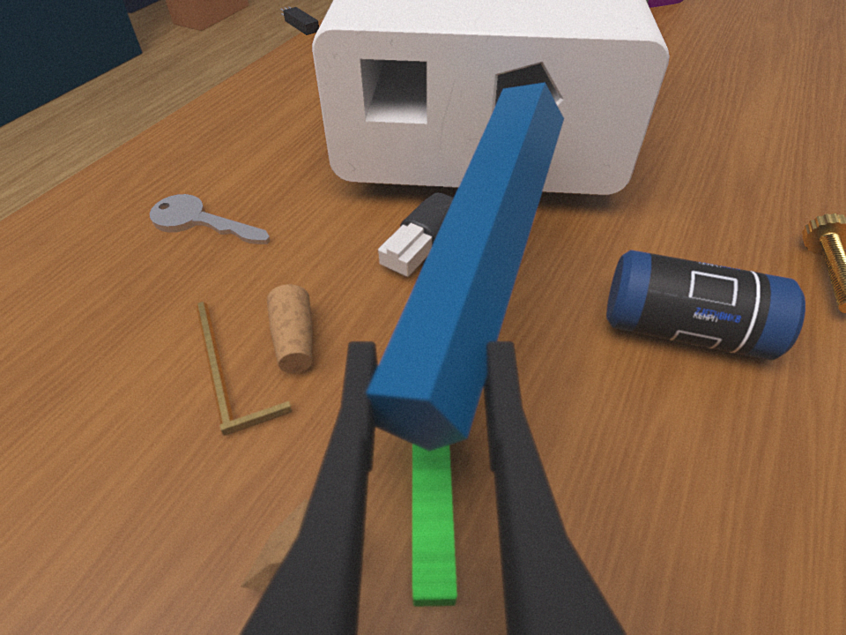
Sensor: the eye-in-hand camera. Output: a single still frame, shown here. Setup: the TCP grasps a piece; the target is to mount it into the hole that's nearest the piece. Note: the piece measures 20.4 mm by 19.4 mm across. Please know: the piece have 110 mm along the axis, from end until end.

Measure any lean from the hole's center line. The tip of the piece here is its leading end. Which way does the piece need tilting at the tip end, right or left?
Left

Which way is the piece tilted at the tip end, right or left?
Right

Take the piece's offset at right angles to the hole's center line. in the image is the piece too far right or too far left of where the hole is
too far right

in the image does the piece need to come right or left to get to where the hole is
left

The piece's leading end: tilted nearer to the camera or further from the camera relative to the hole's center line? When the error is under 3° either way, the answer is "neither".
neither

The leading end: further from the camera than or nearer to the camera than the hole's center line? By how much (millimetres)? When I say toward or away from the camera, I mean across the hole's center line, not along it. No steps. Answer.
0 mm

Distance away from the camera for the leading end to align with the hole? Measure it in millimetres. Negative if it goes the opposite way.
0

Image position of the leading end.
[529, 112]

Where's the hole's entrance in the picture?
[524, 98]

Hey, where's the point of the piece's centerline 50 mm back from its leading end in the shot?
[489, 218]

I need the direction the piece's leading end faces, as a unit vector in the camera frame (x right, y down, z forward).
[0.31, -0.75, 0.59]

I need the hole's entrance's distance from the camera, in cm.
19.1 cm

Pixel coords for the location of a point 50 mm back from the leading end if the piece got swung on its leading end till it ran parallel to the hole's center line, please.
[535, 216]

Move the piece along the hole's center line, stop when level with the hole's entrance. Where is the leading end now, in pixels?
[528, 98]

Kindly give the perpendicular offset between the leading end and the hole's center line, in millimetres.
1 mm
